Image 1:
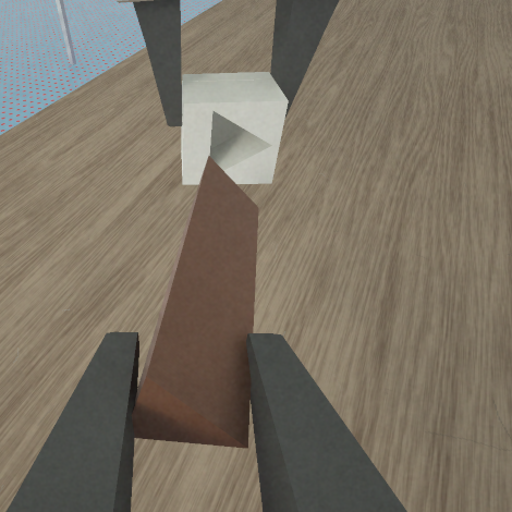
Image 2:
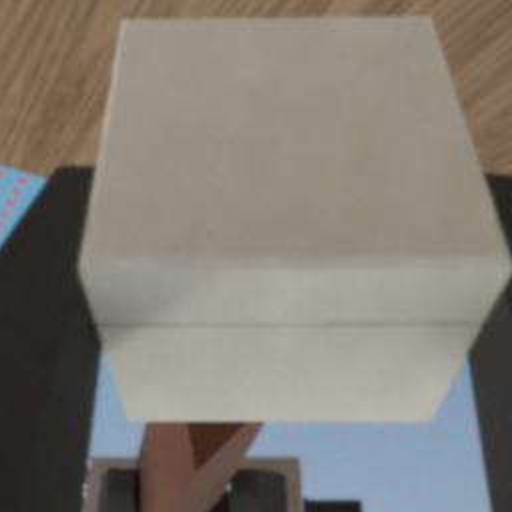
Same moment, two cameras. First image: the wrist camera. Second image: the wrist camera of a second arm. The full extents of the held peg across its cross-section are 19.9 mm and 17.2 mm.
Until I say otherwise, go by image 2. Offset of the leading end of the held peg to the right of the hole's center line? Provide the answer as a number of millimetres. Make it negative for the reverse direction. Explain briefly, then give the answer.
Tip at [219, 390], hole at [272, 295]
Gap along the axis ≈ 29.7 mm
Pushed straight in, it lands at [214, 293]
Its miss has a component of 57.4 px to the left
Scale that way ≈ 8.48 px/mm
Offset = 57.4 / 8.48 = 6.8 mm
Answer: -6.8
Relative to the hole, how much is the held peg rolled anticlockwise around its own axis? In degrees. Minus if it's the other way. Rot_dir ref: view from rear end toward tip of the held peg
-14
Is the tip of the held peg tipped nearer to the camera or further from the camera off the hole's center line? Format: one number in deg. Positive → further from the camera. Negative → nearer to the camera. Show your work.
Tip at [219, 390]
50 mm back along its center line: [177, 490]
If it were straight, that would be at [225, 487]
The difference has a component of 5.5 px nearer to the camera
At about 5.81 px/mm, that's 5.5 / 5.81 = 0.9 mm
Its rear end leans asin(0.9 / 50) = 1° that way, so its tip points further from the camera
Answer: 1
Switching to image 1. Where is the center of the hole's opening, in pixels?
[230, 146]
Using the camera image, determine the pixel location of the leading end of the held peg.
[217, 194]
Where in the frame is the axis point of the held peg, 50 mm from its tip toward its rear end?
[187, 341]
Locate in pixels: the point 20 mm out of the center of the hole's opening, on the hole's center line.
[238, 176]
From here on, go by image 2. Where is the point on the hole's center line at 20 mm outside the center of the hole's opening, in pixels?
[267, 365]
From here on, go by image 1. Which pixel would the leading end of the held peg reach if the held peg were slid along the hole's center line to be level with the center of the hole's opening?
[210, 147]
